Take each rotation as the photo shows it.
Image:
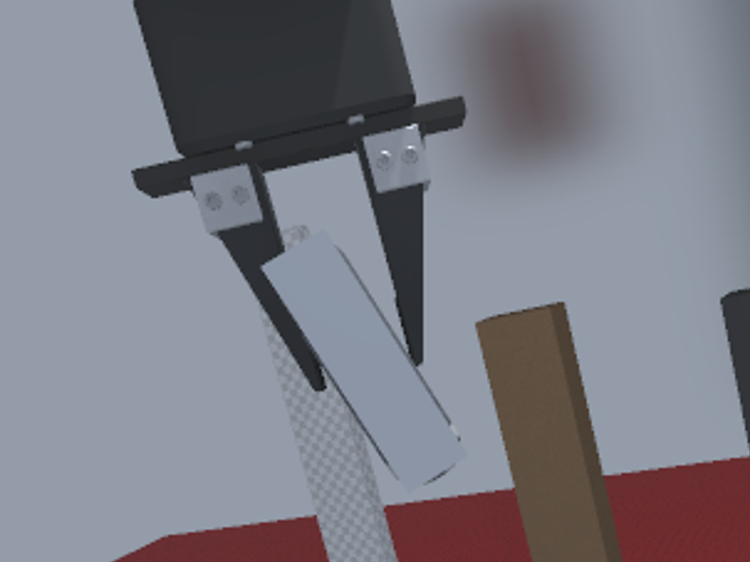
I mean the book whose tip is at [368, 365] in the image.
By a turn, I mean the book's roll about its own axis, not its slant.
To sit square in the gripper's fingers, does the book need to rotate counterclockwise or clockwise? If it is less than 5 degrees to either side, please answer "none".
Clockwise
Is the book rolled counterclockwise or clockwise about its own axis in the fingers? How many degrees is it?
17 degrees counterclockwise
